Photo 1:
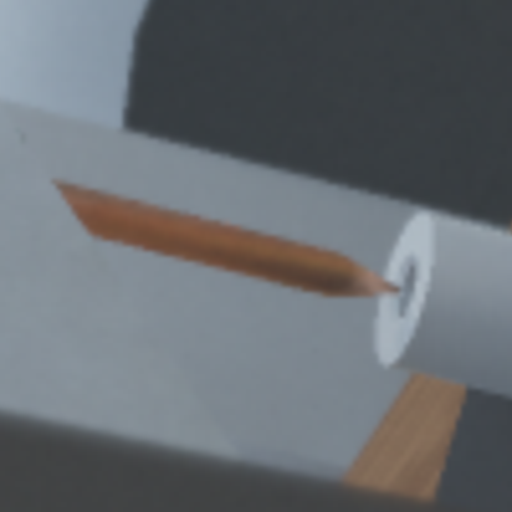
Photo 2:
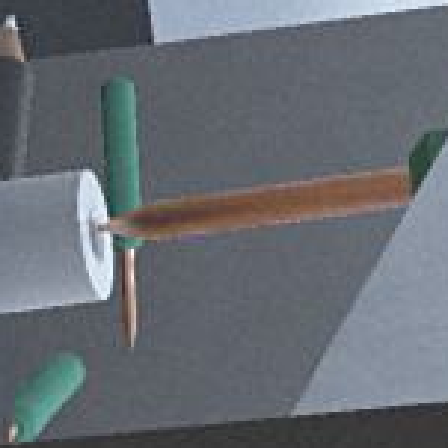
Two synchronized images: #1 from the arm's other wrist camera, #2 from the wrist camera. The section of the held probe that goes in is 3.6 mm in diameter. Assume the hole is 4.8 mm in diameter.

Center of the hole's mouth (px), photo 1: (404, 288)
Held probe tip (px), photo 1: (399, 291)
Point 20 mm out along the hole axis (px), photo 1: (156, 224)
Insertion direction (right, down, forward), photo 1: [0.97, 0.25, 0.03]
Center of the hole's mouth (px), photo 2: (96, 234)
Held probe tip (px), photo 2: (97, 229)
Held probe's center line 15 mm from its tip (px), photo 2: (255, 207)
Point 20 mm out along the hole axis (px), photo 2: (306, 205)
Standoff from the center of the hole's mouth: 0.2 mm
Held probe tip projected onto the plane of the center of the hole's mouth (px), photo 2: (95, 229)
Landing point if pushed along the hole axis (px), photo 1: (401, 292)
